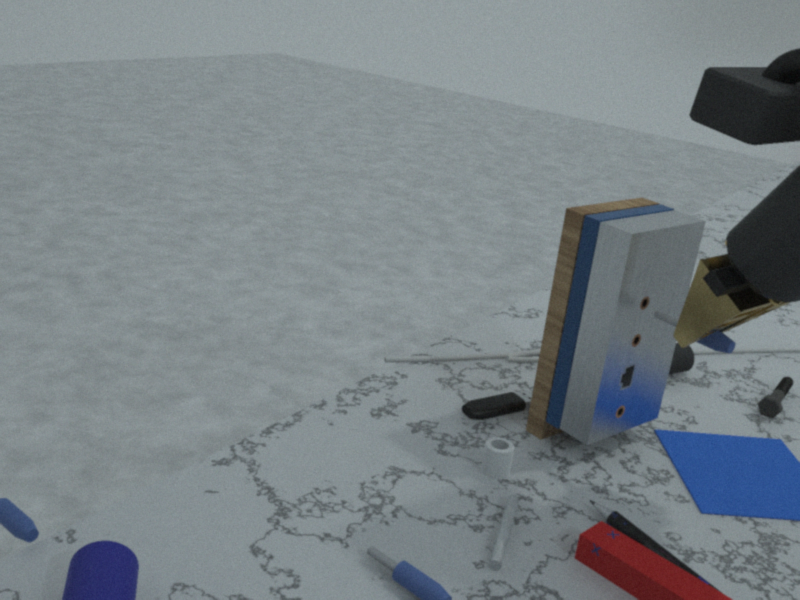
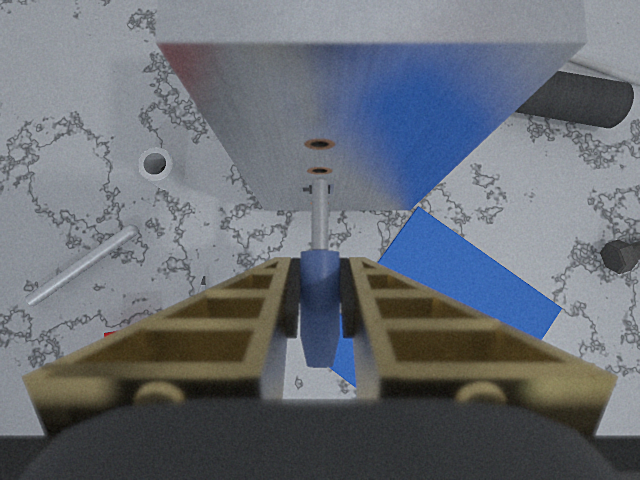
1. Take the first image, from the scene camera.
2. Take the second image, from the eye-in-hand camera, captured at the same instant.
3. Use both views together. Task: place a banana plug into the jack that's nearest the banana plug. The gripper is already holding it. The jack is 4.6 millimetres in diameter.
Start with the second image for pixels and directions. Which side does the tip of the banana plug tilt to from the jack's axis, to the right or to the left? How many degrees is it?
0°
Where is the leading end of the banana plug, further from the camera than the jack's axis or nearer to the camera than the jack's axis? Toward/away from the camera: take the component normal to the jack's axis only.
Further
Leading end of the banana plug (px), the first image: [656, 313]
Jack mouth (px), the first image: [644, 303]
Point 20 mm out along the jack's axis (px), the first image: [677, 317]
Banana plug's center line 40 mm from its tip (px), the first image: [723, 344]
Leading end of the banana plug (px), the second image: [319, 179]
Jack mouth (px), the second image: [319, 144]
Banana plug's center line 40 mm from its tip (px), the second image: [319, 346]
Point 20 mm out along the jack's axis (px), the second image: [319, 226]
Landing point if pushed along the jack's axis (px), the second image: [319, 148]
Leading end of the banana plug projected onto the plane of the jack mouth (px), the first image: [643, 308]
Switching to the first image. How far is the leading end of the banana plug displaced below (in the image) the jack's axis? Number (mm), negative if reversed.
2.6
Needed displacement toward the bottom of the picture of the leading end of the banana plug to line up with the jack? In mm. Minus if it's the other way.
-2.6
